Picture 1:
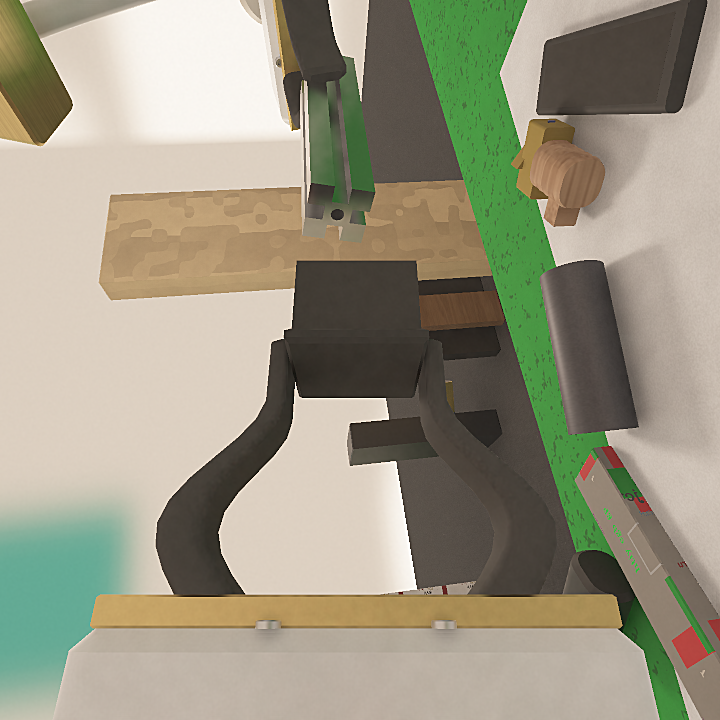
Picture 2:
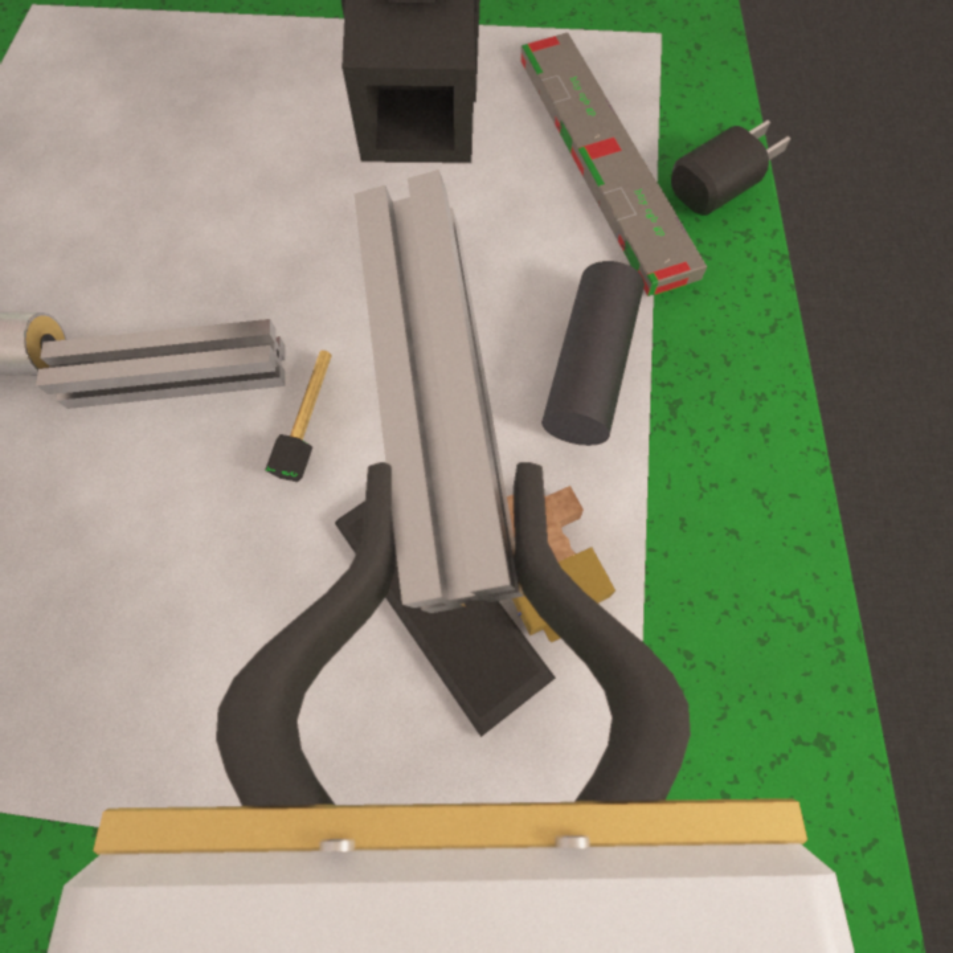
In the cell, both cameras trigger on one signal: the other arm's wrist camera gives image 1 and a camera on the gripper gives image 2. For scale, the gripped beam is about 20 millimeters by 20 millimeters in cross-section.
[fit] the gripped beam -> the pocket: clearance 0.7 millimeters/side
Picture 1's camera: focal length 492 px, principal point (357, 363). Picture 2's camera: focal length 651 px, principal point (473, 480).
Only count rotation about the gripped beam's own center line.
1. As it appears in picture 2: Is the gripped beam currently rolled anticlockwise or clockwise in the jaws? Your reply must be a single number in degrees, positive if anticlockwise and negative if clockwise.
13
